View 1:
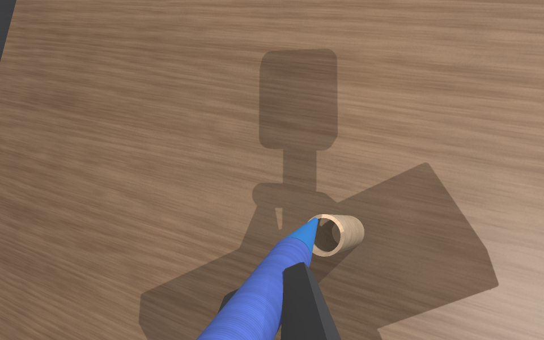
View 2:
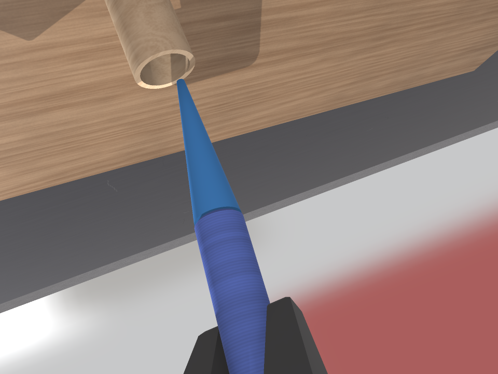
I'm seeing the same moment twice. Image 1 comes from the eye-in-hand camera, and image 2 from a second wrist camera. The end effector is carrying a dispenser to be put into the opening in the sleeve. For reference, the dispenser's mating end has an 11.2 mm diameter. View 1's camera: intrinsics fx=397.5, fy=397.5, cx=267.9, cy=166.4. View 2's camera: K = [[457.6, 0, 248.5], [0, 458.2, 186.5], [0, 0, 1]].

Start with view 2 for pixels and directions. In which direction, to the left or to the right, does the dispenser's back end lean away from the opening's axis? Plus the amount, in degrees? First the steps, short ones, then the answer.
Tip at (180, 81)
50 mm back along its center line: (225, 244)
If it were straight, that would be at (249, 250)
The difference has a component of 20.0 px to the left
At about 4.27 px/mm, that's 20.0 / 4.27 = 4.7 mm
Its back end leans asin(4.7 / 50) = 5° that way, so its tip points to the right
=> 5 degrees left
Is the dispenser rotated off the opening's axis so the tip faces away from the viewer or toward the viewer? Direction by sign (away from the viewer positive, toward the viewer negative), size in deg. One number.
14
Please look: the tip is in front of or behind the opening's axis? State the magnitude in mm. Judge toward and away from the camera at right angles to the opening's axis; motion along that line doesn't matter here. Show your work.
View 2: tip at (180, 81), opening at (165, 70)
View 1: tip at (315, 220), opening at (323, 235)
Let g be the gap along the axis, d the offset away from view 2's camera, and s the offset to the right in view 2
s ≈ 2.6 mm
In view 2 it looks 4.3 mm out along the axis: 0.85 g + 0.52 d - 0.01 s = 4.3
In view 1 it looks -6.2 mm across the axis (down is positive): -0.99 d - 0.1 s = -6.2
Solving: g = 1.4 mm, d = 6.0 mm
=> 6.0 mm behind
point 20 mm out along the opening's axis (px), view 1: (309, 237)
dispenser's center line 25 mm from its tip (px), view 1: (303, 238)
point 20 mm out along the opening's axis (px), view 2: (191, 135)
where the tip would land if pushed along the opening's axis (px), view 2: (178, 77)
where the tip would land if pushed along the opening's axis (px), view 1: (316, 220)
